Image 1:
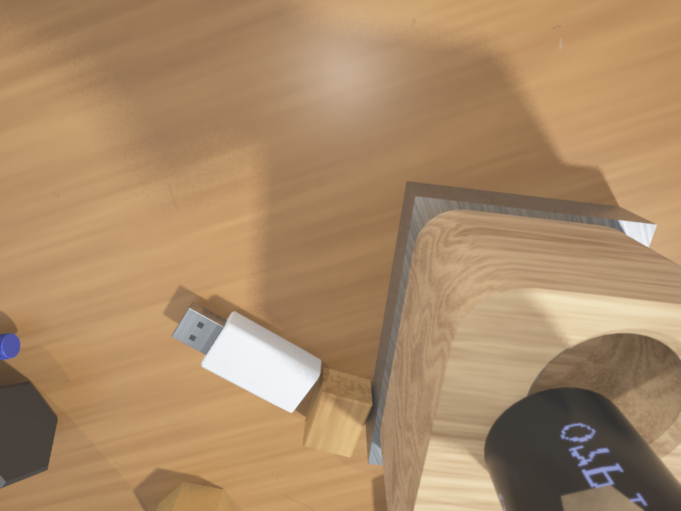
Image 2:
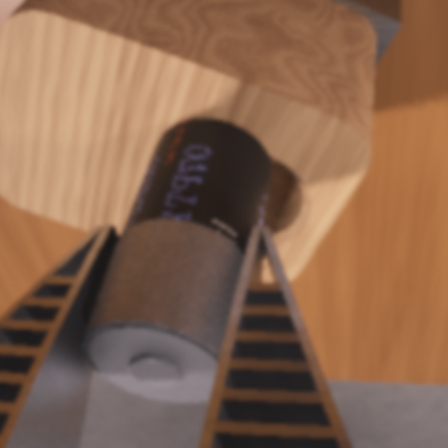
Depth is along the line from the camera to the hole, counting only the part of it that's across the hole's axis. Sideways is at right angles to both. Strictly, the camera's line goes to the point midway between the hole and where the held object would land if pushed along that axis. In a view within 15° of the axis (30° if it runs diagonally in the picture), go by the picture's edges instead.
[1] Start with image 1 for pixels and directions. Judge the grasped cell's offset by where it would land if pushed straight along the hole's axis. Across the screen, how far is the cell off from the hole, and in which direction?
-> 12 mm to the left
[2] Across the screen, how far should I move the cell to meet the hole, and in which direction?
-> 12 mm to the right
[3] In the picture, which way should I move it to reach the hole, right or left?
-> right
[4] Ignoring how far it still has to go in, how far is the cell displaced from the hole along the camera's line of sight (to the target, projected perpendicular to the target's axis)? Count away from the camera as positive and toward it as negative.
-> +1 mm
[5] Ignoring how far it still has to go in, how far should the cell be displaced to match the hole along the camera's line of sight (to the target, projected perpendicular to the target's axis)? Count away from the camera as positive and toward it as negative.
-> -1 mm
